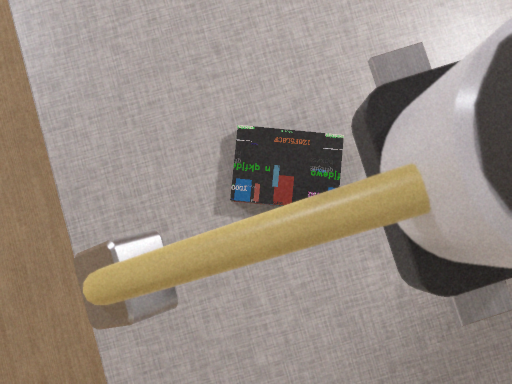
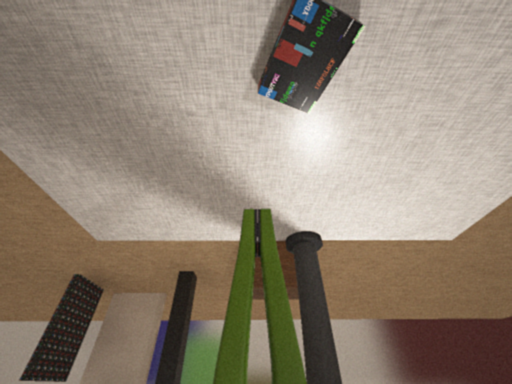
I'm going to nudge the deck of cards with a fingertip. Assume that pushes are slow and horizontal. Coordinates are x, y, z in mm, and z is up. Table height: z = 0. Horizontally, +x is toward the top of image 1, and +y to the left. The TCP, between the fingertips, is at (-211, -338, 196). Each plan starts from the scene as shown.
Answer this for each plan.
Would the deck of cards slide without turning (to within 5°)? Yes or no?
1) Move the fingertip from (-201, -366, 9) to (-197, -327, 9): No
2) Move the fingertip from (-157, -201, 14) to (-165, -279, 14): Yes
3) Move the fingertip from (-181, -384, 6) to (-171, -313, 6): Yes
